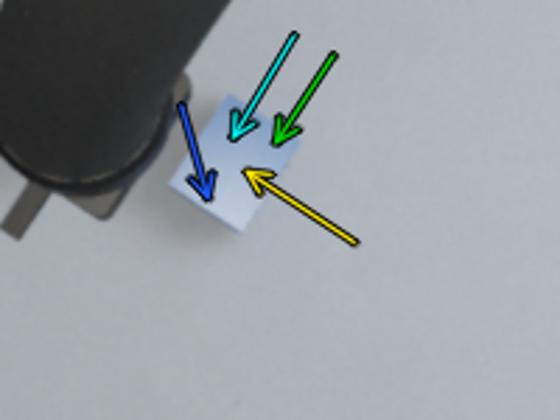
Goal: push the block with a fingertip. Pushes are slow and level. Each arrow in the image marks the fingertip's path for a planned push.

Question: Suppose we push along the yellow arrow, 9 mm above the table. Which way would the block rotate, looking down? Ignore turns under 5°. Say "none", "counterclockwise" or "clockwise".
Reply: none
